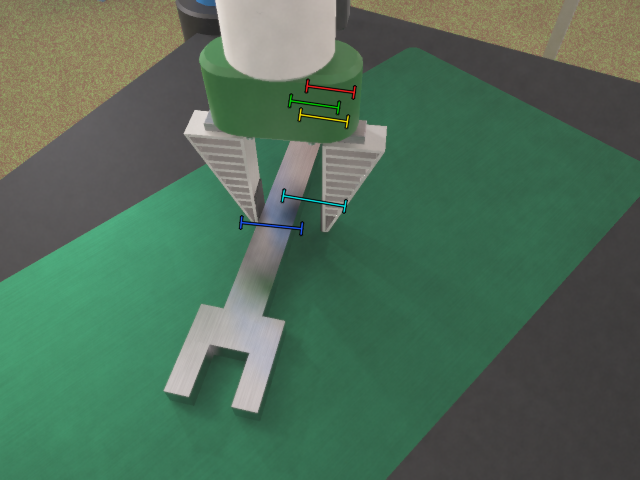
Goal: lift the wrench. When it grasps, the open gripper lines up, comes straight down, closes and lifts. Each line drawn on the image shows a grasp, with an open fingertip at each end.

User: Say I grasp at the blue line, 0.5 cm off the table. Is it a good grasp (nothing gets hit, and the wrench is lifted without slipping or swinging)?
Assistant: Yes
